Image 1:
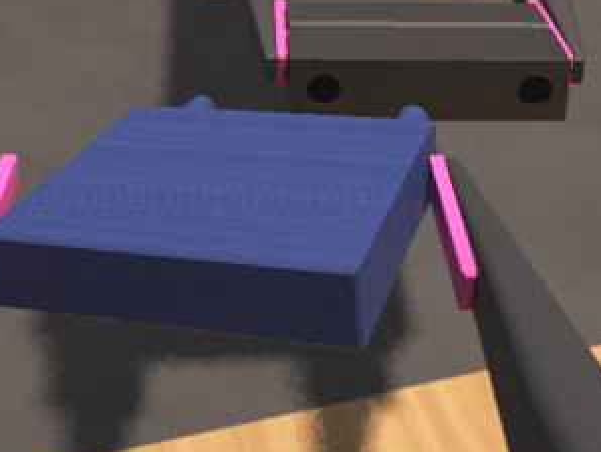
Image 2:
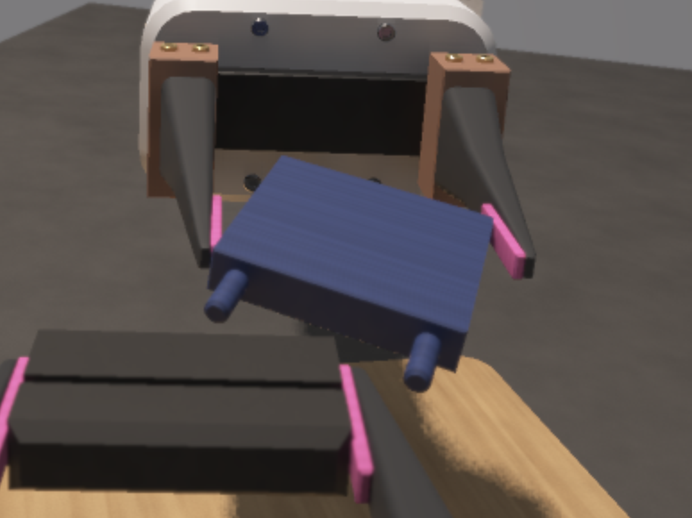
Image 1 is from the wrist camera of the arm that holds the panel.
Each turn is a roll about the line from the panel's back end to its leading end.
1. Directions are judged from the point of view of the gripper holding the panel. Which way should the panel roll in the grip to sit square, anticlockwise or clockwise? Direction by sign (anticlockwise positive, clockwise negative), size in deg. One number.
-6
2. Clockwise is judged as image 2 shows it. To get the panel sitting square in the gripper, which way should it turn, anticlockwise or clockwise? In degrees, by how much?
6 deg anticlockwise
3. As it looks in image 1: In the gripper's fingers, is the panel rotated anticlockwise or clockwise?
anticlockwise
